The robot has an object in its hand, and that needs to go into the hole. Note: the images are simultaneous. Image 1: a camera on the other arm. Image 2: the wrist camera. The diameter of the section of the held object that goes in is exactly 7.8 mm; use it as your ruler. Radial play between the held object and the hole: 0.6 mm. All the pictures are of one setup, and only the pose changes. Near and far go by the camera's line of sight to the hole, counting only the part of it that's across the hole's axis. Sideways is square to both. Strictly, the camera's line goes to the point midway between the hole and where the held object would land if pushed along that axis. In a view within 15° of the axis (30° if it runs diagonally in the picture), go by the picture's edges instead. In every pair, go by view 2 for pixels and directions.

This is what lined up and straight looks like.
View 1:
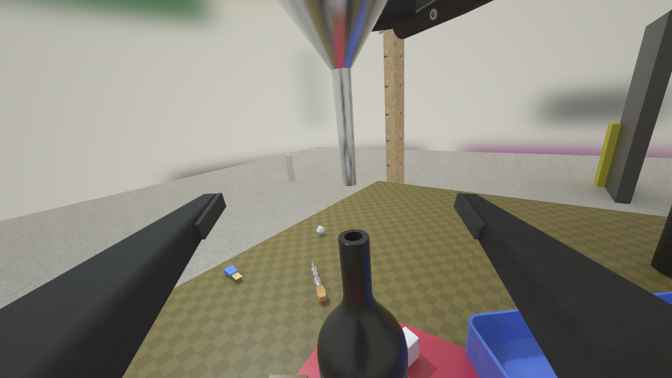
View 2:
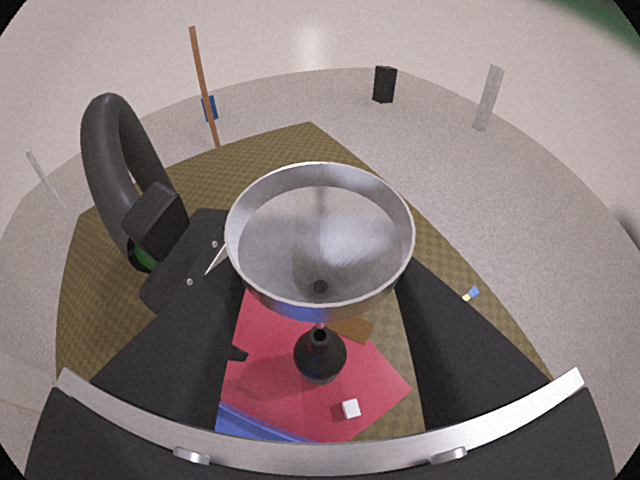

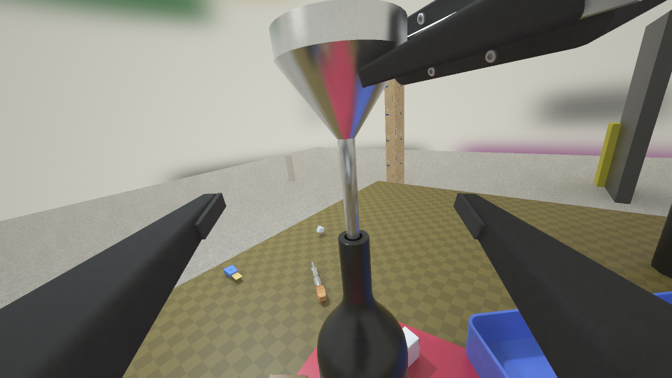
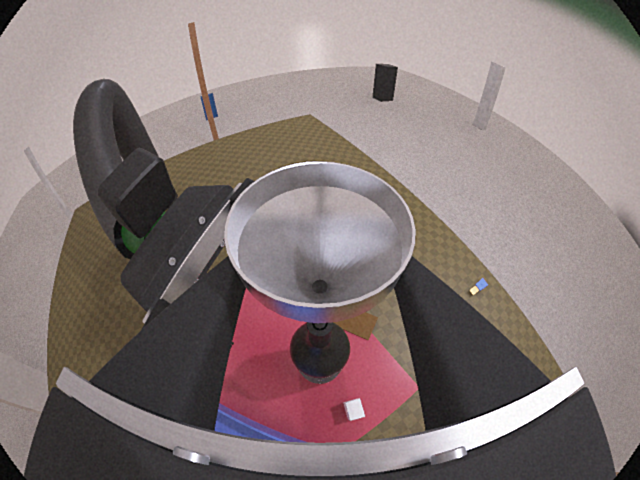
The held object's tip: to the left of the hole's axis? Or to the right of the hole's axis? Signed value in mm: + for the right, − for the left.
0.0

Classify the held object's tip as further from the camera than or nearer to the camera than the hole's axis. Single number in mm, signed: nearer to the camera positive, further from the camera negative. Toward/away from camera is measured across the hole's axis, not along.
0.0

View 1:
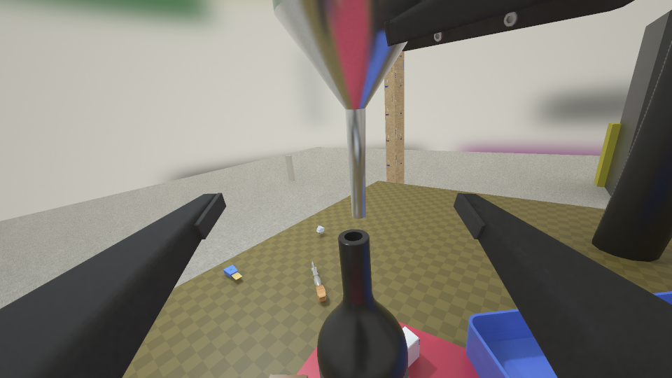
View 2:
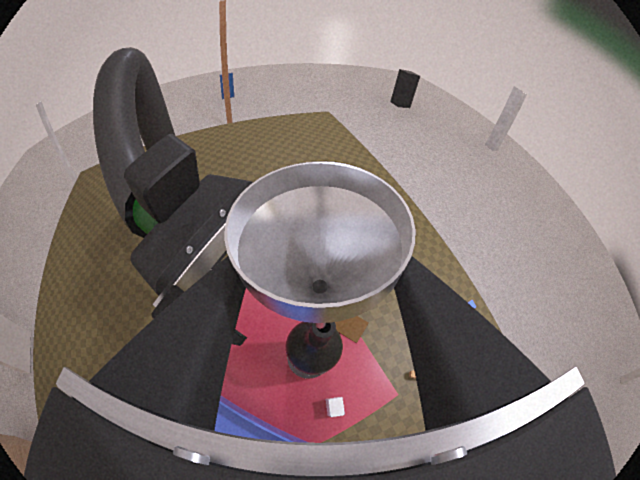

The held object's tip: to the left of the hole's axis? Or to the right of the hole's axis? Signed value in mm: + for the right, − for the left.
-2.9

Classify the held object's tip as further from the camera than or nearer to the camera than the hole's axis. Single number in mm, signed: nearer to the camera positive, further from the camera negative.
2.8

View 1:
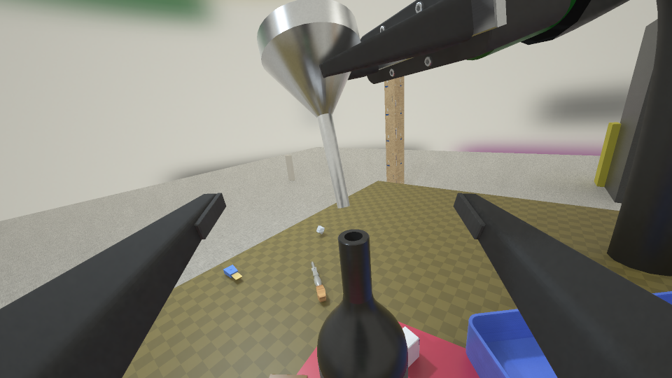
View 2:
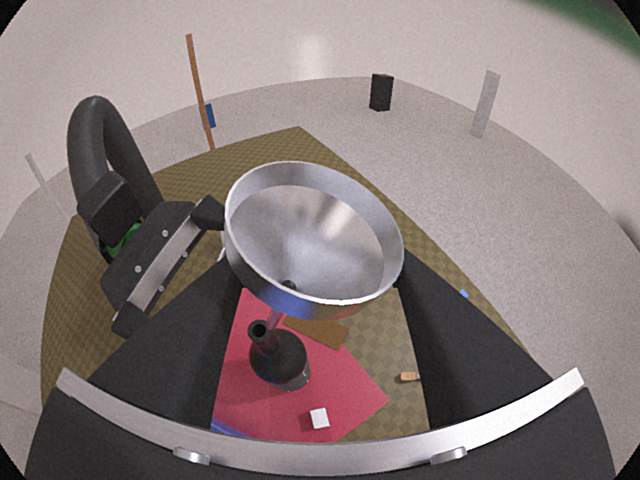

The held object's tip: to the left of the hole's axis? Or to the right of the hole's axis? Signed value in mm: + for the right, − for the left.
7.7

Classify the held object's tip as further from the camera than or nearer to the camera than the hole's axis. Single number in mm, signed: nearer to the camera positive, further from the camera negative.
5.7

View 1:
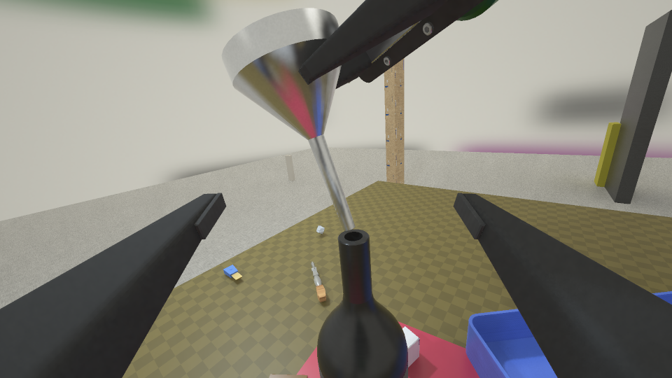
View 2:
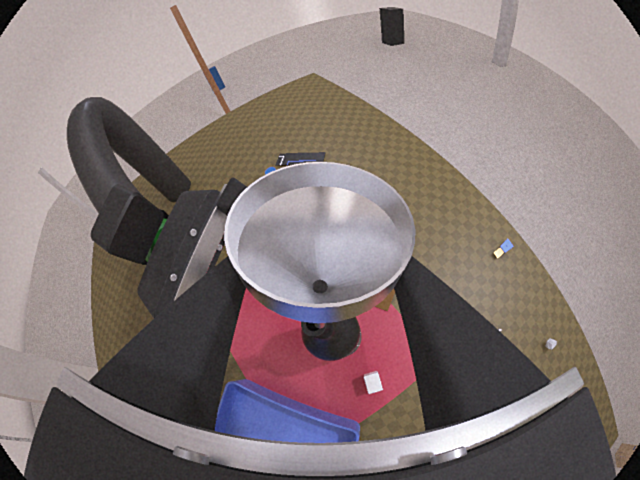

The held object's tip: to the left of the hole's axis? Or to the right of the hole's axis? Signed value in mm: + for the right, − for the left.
4.4

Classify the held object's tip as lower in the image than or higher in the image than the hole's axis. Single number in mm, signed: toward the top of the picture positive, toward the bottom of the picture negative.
0.1
